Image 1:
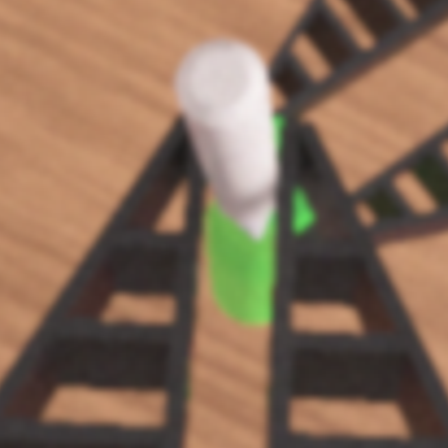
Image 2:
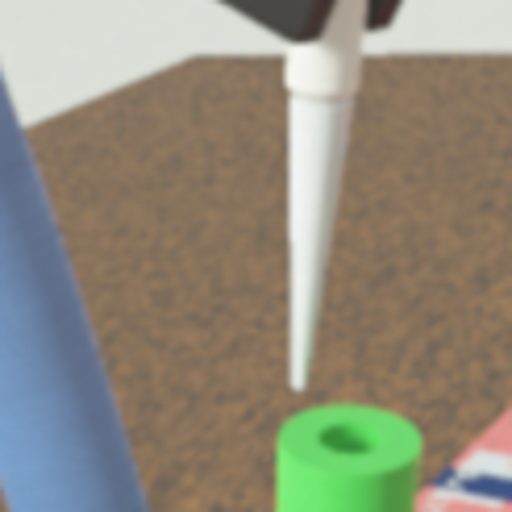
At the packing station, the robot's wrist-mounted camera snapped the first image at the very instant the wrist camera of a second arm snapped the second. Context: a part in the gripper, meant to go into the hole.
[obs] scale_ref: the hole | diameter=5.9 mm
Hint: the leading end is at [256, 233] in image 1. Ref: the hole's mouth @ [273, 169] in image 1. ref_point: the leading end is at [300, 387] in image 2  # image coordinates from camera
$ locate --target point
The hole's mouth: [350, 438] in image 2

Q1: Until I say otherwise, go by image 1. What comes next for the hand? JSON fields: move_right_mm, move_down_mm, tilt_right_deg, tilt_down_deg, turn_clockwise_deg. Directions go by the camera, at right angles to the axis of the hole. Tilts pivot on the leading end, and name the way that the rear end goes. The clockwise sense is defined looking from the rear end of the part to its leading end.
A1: {"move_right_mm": 2.0, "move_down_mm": -7.6, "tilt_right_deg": 3, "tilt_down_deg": 1, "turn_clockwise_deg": 0}
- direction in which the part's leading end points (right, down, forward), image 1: [-0.01, 0.34, 0.94]
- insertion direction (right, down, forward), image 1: [-0.06, 0.33, 0.94]
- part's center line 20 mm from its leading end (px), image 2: [316, 176]
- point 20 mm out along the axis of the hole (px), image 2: [361, 225]
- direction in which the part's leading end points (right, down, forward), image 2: [-0.11, 0.90, 0.42]
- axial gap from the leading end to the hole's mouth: 1.8 mm
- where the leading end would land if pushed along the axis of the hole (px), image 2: [299, 404]
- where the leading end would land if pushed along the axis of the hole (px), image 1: [256, 235]
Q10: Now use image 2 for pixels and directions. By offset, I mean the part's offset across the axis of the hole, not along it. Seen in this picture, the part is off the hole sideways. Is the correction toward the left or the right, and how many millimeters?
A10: Toward the right, 4.8 mm
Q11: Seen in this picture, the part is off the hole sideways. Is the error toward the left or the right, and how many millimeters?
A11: Toward the left, 4.8 mm
